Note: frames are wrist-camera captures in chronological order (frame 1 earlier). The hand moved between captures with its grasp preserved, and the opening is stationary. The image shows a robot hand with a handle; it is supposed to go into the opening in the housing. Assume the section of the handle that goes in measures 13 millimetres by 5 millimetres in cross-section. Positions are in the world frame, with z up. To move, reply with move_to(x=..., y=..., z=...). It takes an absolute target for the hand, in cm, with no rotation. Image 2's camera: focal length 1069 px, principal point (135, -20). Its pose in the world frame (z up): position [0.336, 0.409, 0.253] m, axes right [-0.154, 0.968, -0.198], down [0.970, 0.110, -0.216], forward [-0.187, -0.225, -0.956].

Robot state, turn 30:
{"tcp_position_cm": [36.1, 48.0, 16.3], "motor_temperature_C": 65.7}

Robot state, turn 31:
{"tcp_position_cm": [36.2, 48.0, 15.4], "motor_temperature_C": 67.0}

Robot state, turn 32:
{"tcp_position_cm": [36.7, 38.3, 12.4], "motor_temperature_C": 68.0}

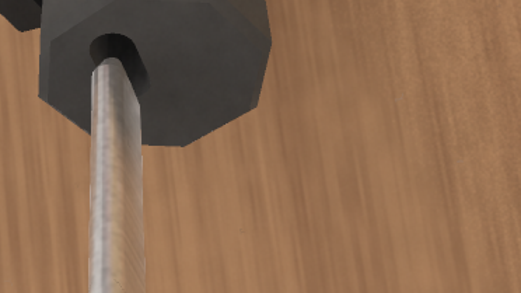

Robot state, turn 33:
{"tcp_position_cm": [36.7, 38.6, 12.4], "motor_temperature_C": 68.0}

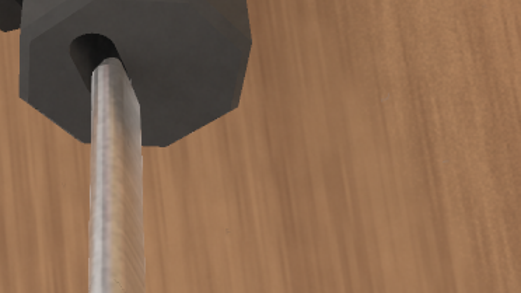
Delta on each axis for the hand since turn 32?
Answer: [0.0, 0.3, 0.0]
